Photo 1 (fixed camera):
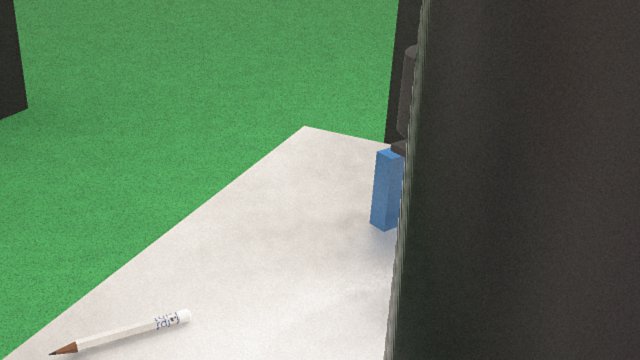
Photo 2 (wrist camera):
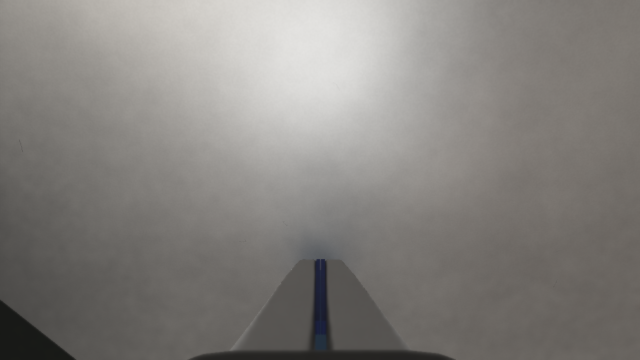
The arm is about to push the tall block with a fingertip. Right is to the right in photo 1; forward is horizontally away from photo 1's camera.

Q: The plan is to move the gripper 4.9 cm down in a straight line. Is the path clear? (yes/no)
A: no
